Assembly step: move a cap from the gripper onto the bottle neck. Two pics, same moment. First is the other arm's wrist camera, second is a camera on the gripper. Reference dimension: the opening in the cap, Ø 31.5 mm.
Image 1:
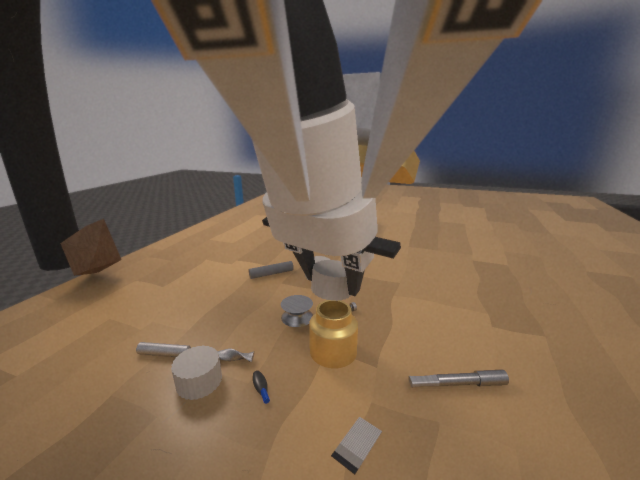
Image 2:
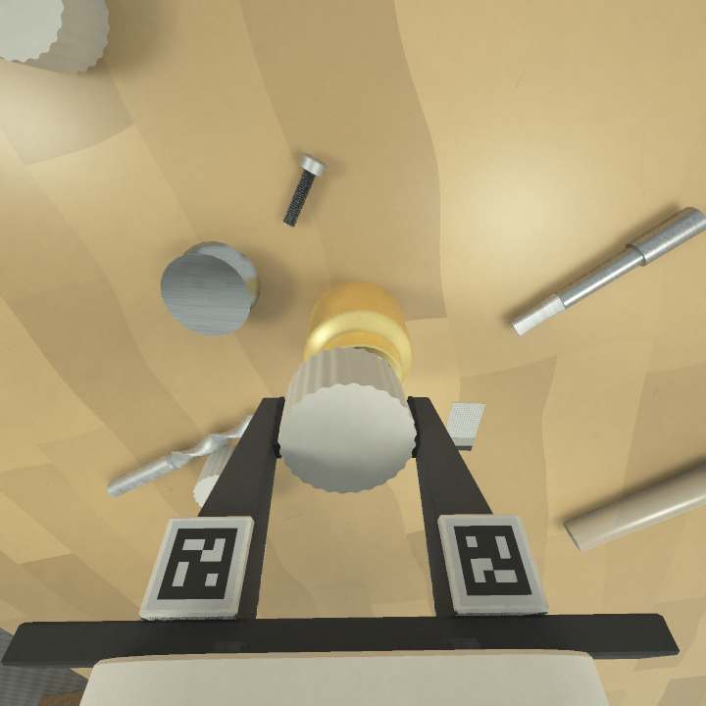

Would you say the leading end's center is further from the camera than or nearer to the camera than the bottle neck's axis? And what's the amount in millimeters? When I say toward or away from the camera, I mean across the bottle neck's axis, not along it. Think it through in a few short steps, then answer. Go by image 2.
Image 2: leading end at [344, 398], bottle neck at [359, 382]
Image 1: leading end at [331, 290], bottle neck at [333, 308]
Let g be the gap along the axis, d the offset away from image 2's camera, and s the offset to the right in image 2
s ≈ -5.0 mm
In image 2 it looks 4.7 mm out along the axis: 0.58 g + 0.81 d + 0.03 s = 4.7
In image 1 it looks 15.6 mm out along the axis: 0.83 g - 0.48 d - 0.29 s = 15.6
Solving: g = 14.5 mm, d = -4.4 mm
Answer: Nearer, 4.4 mm

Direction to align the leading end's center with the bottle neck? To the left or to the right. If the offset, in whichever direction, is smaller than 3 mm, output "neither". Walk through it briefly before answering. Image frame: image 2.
Leading end at [344, 398], bottle neck at [359, 382]
Gap along the axis ≈ 14.5 mm
Pushed straight on, it lands at [345, 372]
Its miss has a component of 14.3 px to the left
Scale that way ≈ 2.88 px/mm
Offset = 14.3 / 2.88 = 5.0 mm
Answer: Right

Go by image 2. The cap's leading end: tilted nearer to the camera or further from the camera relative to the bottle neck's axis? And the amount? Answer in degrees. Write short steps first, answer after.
If it were straight, the cap would be seen about 38° from end-on
It's seen about 33° from end-on
Its rear end leans 38 - 33 = 5° nearer to the camera, so its leading end points further from the camera
Answer: Further, 5 degrees

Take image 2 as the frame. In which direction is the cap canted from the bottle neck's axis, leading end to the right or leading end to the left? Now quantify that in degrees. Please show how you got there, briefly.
Leading end at [344, 398]
20 mm back along its center line: [347, 441]
If it were straight, that would be at [344, 446]
The difference has a component of 3.4 px to the right
At about 3.86 px/mm, that's 3.4 / 3.86 = 0.9 mm
Its rear end leans asin(0.9 / 20) = 3° that way, so its leading end points to the left
Answer: Left, 3 degrees

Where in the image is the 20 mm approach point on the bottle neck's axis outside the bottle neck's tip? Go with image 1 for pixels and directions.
[334, 288]

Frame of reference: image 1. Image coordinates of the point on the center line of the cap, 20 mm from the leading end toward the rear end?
[333, 268]

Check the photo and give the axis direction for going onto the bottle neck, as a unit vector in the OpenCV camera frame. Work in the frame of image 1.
[0.01, 0.93, 0.36]

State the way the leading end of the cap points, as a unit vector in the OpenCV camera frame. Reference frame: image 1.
[-0.07, 0.95, 0.31]

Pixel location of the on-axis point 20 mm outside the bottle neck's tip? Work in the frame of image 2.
[361, 421]

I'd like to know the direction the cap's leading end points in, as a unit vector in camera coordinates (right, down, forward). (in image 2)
[-0.06, -0.43, 0.90]

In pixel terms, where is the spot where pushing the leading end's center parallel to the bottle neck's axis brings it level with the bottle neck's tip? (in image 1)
[331, 304]

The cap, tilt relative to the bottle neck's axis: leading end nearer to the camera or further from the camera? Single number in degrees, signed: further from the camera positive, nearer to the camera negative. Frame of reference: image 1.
-3
